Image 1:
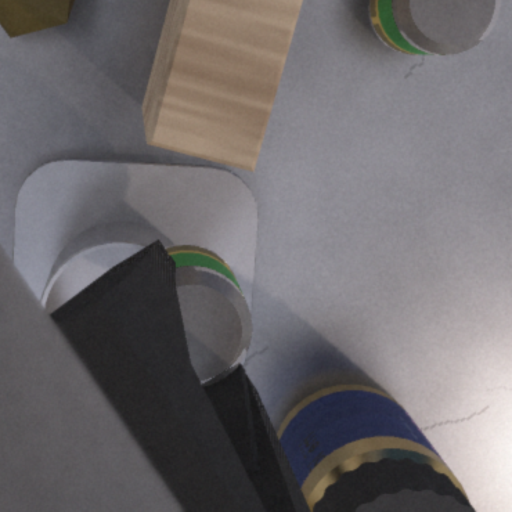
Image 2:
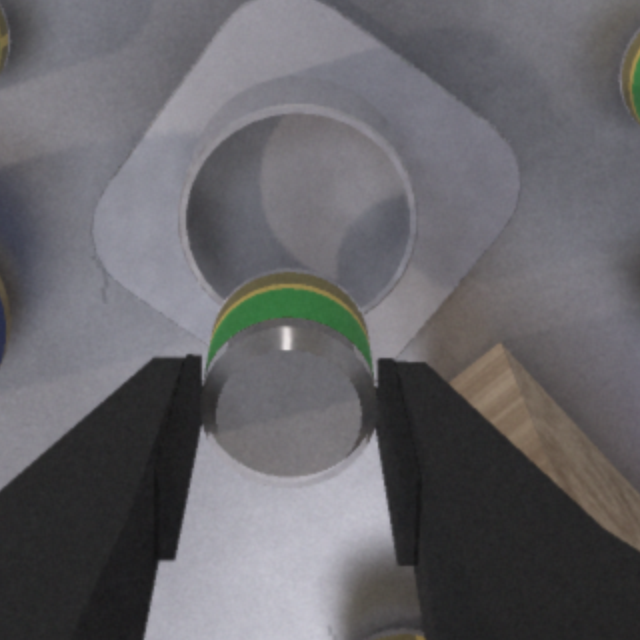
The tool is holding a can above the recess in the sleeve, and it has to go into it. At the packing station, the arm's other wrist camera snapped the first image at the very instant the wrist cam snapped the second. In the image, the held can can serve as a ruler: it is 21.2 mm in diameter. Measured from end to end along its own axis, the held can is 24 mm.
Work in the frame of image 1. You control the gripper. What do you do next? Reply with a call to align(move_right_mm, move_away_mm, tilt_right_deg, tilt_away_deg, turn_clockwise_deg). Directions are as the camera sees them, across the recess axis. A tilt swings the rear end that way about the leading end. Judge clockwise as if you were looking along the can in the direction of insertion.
align(-13.2, 6.3, 0, 0, 0)
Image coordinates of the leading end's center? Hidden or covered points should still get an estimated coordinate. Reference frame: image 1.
(183, 293)
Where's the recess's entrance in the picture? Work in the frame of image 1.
(119, 320)
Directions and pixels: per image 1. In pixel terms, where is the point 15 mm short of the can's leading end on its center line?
(188, 317)
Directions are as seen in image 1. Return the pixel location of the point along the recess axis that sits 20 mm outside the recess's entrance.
(117, 355)
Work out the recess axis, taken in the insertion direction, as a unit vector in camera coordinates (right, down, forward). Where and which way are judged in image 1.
[-0.05, -0.15, 0.99]
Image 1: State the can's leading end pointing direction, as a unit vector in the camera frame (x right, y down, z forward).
[-0.05, -0.15, 0.99]
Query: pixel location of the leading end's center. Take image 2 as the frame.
(290, 336)
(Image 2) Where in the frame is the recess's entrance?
(298, 222)
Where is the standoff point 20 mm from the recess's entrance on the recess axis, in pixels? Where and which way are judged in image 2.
(297, 272)
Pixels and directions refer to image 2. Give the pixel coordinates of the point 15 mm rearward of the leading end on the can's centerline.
(289, 383)
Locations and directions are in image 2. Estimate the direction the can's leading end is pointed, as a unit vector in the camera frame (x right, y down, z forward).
[0.01, -0.27, 0.96]
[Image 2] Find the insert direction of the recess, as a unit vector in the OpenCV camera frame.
[0.01, -0.27, 0.96]
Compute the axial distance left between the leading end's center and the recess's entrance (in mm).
5.3 mm
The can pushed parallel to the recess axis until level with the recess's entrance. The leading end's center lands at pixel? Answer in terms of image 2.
(290, 321)
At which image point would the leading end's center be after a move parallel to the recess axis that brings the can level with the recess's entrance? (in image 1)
(182, 286)
